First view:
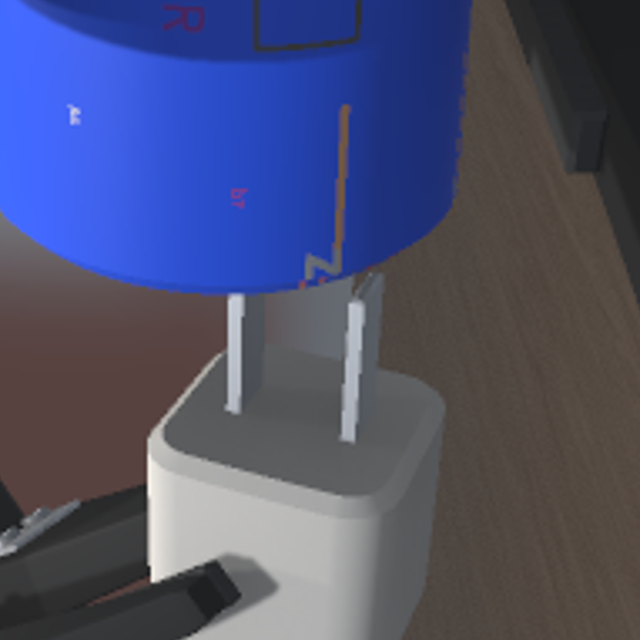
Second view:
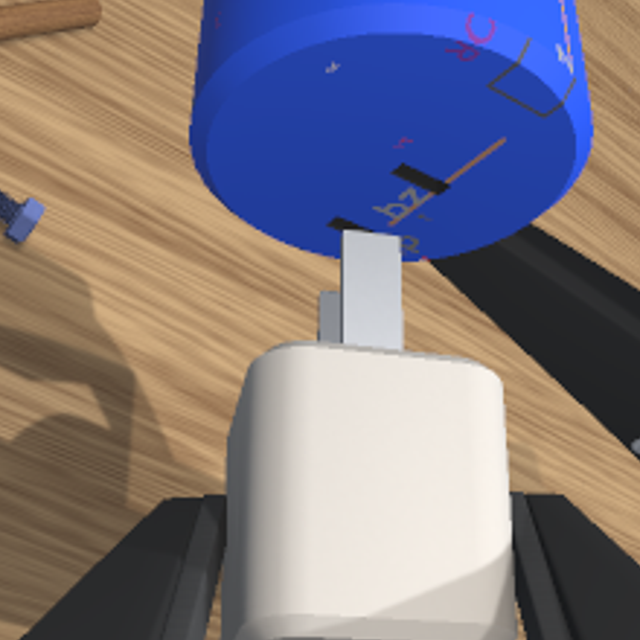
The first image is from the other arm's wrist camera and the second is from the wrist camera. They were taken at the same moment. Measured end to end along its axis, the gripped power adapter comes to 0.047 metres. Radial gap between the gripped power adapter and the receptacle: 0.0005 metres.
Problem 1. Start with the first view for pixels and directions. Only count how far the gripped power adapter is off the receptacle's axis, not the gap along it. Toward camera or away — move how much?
3 mm toward the camera.
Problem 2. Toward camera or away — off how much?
3 mm away from the camera.
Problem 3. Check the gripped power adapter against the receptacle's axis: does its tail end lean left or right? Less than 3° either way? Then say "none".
none
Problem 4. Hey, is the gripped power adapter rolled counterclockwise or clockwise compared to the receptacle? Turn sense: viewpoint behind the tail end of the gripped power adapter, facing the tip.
Counterclockwise
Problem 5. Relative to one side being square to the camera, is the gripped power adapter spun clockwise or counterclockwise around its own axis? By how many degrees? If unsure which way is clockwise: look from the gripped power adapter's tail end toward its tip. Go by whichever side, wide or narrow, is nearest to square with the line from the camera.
19° counterclockwise
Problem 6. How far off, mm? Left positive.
-1 mm
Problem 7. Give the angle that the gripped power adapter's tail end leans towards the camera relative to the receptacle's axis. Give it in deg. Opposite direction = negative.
0
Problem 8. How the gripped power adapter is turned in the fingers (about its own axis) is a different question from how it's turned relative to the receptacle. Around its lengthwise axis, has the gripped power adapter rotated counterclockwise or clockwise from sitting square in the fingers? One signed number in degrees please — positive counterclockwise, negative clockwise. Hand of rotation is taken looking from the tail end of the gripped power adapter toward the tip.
-13
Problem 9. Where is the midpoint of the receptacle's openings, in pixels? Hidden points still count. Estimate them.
[296, 208]
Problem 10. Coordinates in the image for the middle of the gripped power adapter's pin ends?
[307, 272]
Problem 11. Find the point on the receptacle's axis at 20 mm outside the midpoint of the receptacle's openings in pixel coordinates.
[289, 380]
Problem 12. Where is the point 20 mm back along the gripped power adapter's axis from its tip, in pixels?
[299, 431]
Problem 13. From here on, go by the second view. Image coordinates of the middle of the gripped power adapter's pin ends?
[357, 265]
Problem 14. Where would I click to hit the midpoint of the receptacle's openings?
[387, 205]
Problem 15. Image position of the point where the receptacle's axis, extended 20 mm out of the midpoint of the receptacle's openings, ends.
[390, 352]
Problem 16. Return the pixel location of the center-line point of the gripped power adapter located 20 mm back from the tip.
[358, 423]
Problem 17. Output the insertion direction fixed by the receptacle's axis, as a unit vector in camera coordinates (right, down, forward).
[-0.03, -0.92, 0.39]
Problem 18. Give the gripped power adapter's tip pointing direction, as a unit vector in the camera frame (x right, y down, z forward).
[-0.03, -0.92, 0.39]
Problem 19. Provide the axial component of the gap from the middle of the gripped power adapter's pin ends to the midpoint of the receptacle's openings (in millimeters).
9
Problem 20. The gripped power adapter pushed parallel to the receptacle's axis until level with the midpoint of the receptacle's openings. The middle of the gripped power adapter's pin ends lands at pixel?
[357, 202]
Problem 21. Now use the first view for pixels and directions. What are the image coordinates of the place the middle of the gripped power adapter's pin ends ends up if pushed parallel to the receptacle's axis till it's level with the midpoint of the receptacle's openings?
[310, 193]
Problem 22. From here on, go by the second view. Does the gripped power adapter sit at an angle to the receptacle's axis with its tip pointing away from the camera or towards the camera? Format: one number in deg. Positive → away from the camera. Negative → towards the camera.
0
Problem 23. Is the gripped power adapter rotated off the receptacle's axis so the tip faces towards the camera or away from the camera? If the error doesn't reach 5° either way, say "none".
none
